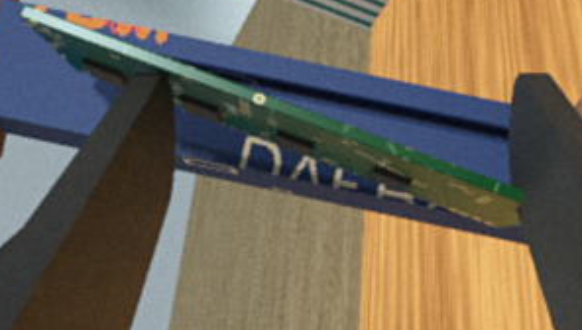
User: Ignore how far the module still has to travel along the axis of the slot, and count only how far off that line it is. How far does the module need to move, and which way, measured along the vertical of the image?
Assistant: 9.2 mm toward the top
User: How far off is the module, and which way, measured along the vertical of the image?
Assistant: 9.2 mm toward the bottom
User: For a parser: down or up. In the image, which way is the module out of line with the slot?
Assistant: down
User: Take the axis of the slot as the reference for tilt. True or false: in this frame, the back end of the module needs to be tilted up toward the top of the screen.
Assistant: True
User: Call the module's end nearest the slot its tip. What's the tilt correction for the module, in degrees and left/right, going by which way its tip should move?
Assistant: 4° right
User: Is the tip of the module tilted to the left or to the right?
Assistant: The tip is tilted to the left.
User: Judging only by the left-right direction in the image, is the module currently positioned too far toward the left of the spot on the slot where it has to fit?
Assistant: Yes
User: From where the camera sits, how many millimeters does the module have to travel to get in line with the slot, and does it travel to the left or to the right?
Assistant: 2.4 mm, to the right
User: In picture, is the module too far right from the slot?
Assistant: No
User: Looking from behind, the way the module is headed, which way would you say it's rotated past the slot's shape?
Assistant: Clockwise.
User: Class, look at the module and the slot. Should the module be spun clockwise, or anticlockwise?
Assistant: anticlockwise
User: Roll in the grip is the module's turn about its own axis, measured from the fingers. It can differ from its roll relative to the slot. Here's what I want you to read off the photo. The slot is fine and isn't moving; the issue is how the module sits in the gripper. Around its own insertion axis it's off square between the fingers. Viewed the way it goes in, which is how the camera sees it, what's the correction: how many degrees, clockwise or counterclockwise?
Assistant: 20 degrees counterclockwise
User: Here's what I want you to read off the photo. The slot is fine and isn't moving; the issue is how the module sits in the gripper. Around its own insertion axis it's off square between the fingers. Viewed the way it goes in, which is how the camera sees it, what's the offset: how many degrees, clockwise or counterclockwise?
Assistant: 20 degrees clockwise
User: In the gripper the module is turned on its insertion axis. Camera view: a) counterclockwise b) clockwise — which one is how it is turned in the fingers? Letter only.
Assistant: b
